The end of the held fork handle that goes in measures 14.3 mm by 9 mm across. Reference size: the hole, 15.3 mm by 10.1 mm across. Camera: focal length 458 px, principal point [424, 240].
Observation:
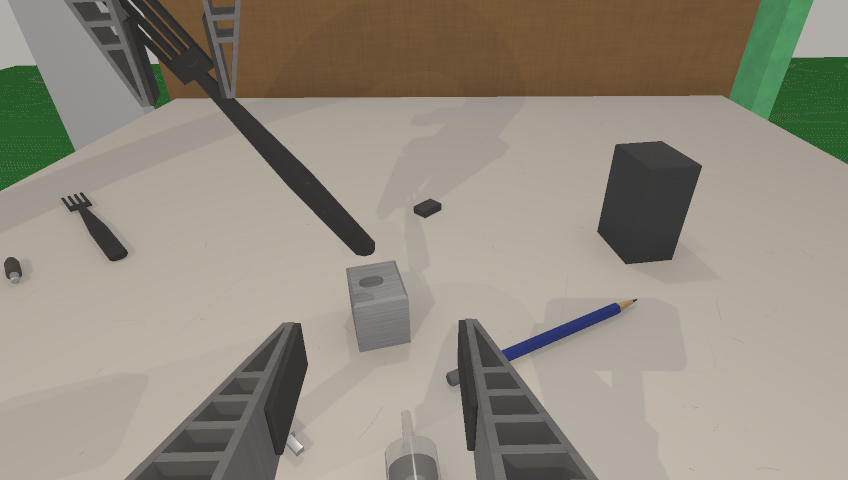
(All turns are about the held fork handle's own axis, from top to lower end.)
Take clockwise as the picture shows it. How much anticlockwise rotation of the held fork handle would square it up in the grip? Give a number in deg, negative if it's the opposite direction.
30
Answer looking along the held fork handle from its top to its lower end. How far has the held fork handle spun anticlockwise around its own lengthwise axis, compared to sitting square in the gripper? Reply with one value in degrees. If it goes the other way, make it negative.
-30
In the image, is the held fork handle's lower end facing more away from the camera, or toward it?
away
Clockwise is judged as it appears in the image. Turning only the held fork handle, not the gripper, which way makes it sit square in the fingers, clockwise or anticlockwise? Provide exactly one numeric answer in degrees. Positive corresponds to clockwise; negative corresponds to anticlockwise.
-30
